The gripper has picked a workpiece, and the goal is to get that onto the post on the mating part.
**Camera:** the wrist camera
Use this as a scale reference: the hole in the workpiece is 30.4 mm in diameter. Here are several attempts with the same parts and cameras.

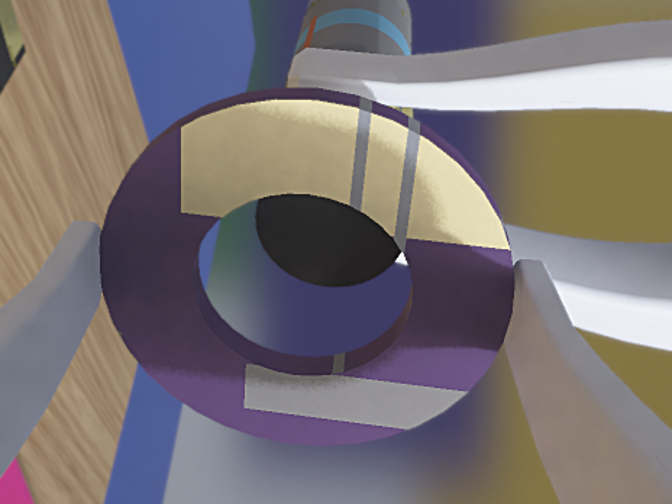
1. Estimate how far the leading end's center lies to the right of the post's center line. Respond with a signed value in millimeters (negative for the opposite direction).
-2.8

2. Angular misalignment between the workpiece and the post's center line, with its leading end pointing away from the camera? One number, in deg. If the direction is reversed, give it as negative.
0

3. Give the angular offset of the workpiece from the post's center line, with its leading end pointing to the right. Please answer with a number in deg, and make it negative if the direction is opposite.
0

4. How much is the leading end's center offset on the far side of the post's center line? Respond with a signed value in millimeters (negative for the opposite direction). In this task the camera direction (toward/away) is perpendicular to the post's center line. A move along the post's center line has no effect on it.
1.5

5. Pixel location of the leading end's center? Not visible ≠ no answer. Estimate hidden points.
(304, 271)

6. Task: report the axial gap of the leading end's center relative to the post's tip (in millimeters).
11.0

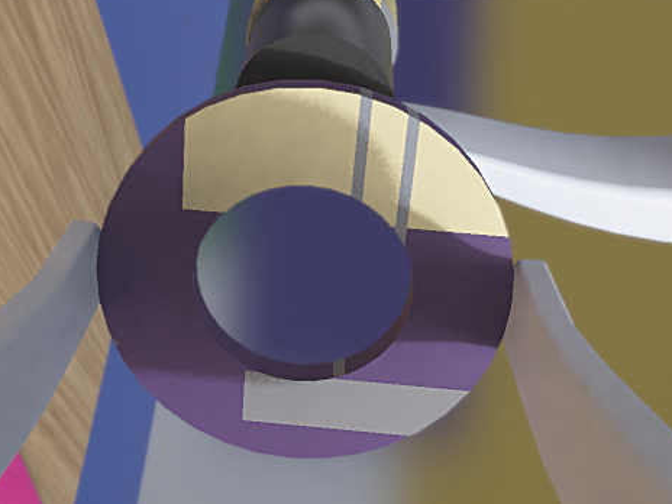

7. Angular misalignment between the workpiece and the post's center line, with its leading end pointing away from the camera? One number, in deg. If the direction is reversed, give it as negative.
10

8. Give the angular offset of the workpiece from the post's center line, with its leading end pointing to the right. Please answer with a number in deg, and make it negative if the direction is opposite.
-1

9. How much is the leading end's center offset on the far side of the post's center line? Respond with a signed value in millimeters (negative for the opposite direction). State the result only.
19.2

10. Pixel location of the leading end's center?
(303, 272)

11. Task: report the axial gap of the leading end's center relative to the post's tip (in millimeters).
13.5

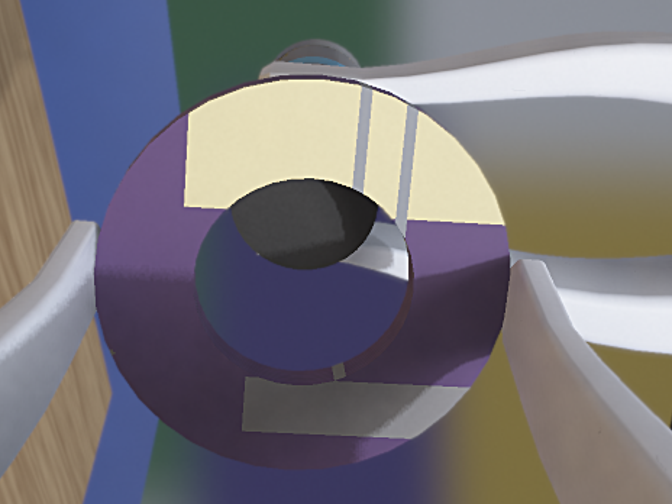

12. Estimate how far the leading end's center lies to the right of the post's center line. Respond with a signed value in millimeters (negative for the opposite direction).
0.8

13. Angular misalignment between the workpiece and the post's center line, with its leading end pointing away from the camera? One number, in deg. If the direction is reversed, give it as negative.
0

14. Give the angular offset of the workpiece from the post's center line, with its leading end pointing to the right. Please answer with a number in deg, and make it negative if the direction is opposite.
-5

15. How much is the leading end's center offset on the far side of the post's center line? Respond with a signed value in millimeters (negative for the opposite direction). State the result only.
6.2

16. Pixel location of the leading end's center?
(302, 272)

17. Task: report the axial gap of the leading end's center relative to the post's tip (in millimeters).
14.3
